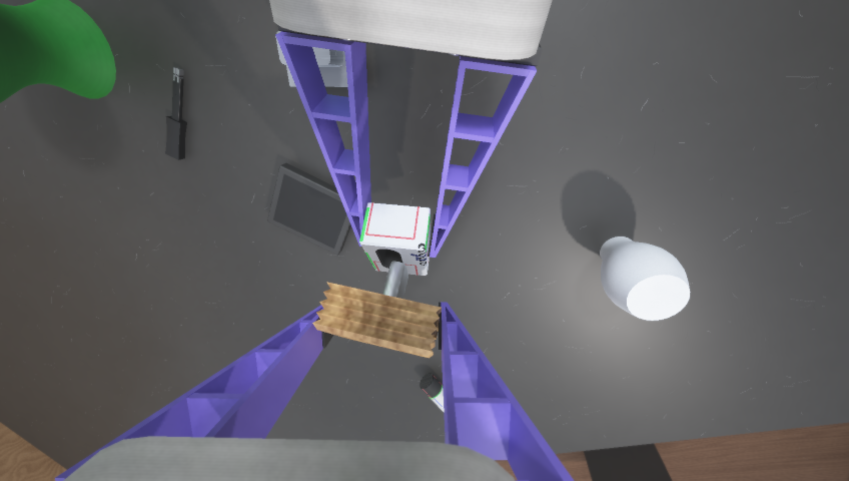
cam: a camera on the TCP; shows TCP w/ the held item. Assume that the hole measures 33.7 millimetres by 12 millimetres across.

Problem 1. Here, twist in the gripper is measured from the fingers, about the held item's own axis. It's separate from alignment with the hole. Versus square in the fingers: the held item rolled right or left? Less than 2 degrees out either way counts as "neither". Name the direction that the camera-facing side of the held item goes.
neither

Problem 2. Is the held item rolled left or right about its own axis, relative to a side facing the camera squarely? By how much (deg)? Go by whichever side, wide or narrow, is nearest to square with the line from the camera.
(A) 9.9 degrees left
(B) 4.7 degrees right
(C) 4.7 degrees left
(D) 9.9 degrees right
A

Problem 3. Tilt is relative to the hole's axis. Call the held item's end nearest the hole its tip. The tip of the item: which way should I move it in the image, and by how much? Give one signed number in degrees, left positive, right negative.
6.0°

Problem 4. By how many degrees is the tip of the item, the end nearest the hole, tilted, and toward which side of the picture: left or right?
6.0° to the right

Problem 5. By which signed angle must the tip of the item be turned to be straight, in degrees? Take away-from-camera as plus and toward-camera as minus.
+2.3°

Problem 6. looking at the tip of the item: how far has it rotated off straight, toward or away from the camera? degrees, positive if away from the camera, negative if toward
-2.3°

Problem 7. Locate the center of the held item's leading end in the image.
[400, 269]

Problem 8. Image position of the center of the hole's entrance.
[390, 260]

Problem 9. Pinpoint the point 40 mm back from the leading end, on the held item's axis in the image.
[381, 339]

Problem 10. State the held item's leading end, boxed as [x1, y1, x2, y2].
[391, 261, 408, 275]

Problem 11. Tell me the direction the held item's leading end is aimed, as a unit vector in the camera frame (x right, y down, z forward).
[0.22, -0.91, 0.35]

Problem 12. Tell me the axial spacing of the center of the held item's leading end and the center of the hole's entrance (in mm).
4.5 mm

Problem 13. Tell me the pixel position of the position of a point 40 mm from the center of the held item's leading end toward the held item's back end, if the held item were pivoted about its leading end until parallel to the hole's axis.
[389, 341]

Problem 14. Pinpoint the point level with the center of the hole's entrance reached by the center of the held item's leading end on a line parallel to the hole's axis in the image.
[401, 261]
